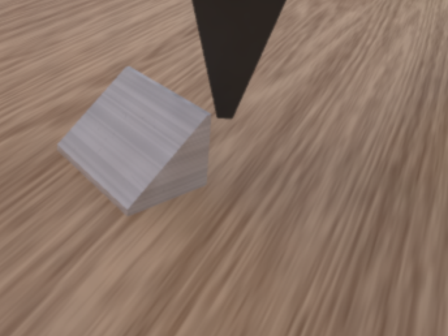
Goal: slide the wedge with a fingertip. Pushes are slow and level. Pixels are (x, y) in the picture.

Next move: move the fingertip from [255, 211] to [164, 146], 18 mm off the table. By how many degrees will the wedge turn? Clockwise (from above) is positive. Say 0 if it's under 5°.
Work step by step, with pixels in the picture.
In the picture, it goes mostly left.
The center of mass is at [139, 140]. Projected to the push's height, it's at [139, 125].
The push's line passes through the center of mass.
Pushing left, through the center of mass, slides it with almost no turn.
Answer: 0
